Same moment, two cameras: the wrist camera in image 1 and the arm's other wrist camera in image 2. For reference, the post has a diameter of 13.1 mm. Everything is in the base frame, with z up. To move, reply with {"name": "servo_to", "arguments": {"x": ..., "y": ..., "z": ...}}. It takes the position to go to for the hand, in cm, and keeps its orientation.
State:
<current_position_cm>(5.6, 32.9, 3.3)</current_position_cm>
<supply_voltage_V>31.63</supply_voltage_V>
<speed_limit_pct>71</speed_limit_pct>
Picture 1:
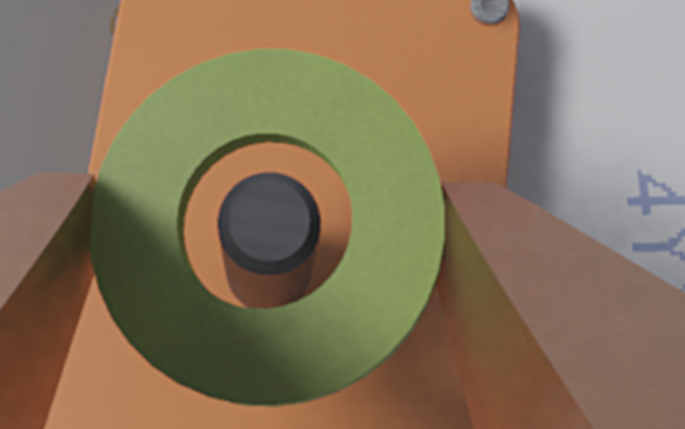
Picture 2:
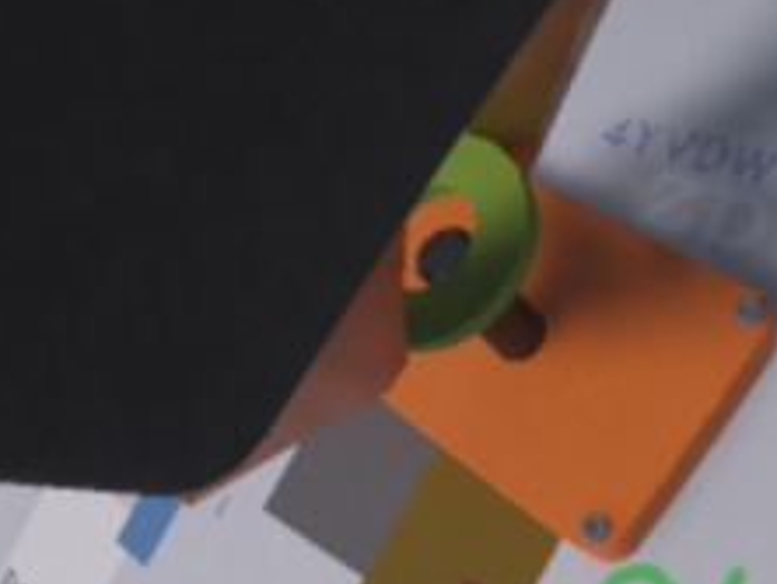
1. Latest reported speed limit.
71%
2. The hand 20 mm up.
{"name": "servo_to", "arguments": {"x": 5.6, "y": 32.9, "z": 5.3}}
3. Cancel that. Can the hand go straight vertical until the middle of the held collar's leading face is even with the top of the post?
{"name": "servo_to", "arguments": {"x": 5.6, "y": 32.9, "z": 3.0}}
